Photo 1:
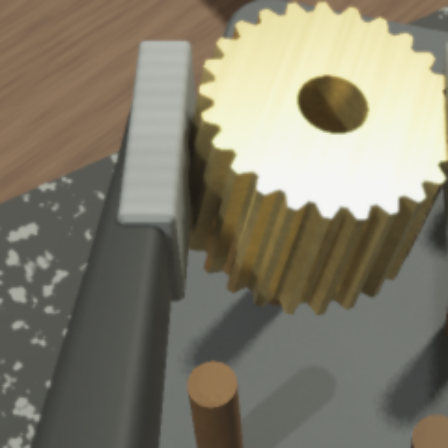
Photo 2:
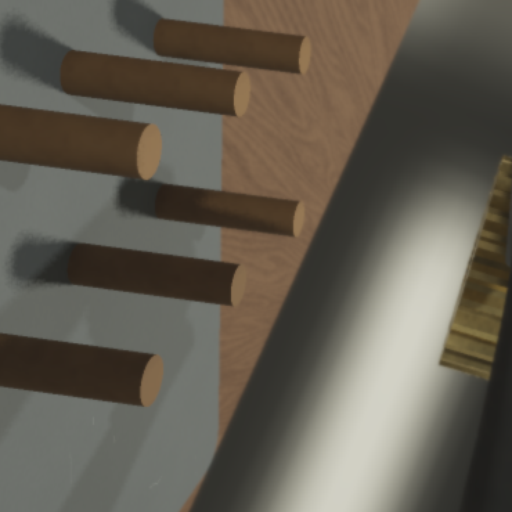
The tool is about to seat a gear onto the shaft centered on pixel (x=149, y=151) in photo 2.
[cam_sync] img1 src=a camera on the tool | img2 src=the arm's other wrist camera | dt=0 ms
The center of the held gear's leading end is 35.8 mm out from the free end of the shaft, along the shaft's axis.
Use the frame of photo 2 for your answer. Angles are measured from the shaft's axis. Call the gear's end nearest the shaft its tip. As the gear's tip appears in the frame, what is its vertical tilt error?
Tip tilted up
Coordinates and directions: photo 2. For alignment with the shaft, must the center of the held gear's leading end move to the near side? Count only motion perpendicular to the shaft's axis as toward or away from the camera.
yes
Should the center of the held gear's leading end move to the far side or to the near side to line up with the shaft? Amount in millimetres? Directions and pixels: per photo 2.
8.4 mm to the near side
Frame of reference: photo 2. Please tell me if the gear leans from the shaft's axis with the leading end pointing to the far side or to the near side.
near side
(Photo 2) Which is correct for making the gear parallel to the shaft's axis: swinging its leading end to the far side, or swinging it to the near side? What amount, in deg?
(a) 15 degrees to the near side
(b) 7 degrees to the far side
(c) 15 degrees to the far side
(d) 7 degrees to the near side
b
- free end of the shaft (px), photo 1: (212, 384)
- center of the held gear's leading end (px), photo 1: (296, 206)
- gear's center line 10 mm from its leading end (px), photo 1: (315, 152)
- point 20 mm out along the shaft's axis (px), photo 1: (201, 303)
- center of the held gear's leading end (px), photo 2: (470, 259)
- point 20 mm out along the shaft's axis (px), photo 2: (328, 175)
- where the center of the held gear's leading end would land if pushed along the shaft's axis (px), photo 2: (170, 218)
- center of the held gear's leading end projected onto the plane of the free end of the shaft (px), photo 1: (299, 365)
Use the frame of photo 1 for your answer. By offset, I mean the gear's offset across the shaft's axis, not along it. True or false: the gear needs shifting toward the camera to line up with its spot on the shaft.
True
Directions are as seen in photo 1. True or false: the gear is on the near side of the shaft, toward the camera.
False
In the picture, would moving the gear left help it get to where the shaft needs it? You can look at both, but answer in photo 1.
Yes
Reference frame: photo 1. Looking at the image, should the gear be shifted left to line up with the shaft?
Yes
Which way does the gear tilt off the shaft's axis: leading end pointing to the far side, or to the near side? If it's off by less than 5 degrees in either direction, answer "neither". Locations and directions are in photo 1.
neither
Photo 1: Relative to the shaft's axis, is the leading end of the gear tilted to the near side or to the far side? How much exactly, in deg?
1 degree to the far side
